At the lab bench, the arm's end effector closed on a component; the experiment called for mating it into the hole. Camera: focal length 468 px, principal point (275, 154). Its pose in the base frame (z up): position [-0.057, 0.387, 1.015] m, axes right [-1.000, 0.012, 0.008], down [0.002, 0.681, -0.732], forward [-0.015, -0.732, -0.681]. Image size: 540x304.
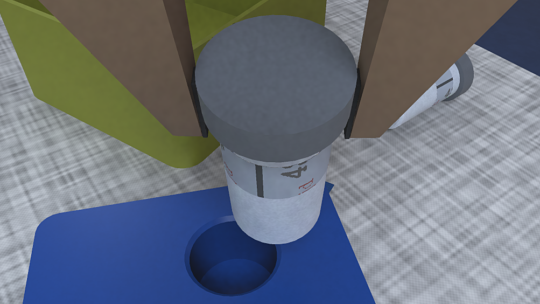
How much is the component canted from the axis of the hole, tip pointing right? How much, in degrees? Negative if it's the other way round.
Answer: 1.5

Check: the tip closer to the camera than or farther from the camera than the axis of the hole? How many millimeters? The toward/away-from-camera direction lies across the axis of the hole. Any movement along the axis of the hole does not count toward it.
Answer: 3 mm closer

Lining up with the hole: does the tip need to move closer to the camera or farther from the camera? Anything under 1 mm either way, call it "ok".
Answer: farther

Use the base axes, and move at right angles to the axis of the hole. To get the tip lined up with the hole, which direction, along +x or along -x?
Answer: +x

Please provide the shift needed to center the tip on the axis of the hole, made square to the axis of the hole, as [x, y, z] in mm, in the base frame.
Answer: [13.6, -1.9, 0.0]

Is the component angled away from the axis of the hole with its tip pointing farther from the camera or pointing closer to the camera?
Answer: farther

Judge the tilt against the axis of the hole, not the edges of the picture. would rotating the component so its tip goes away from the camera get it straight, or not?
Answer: no

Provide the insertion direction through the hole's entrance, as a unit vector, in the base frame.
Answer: [0.00, 0.00, -1.00]

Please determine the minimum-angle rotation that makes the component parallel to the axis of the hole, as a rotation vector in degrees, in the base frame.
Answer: [14, -1, 0]

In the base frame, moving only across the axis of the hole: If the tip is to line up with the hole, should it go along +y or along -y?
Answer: -y
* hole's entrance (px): (233, 252)
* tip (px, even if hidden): (276, 203)
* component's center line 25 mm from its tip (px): (276, 155)
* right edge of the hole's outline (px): (276, 250)
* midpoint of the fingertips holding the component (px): (276, 130)
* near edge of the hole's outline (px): (233, 292)
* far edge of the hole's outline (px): (233, 218)
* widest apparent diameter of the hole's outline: 88 px
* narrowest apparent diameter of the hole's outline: 73 px
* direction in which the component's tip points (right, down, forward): [0.00, 0.55, 0.84]
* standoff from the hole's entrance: 26 mm
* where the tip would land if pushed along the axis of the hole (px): (275, 257)
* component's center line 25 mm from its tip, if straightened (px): (277, 136)
